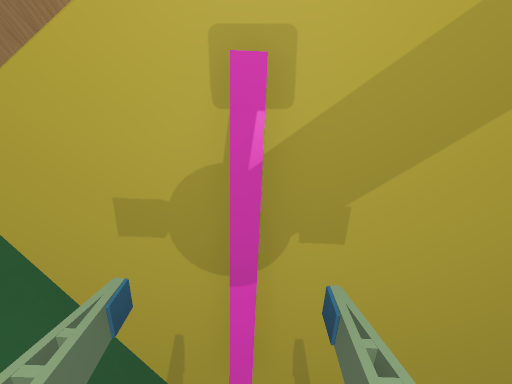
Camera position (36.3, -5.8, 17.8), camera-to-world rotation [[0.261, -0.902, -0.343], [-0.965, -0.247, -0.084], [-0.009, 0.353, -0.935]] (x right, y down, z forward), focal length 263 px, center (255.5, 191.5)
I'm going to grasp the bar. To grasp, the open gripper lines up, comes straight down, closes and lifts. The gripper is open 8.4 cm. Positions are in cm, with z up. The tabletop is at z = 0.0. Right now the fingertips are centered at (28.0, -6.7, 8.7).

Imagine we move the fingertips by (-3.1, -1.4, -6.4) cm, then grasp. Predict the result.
The fingers miss it, and close on air.

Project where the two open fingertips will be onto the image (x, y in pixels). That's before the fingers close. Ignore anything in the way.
(187, 267) and (305, 271)
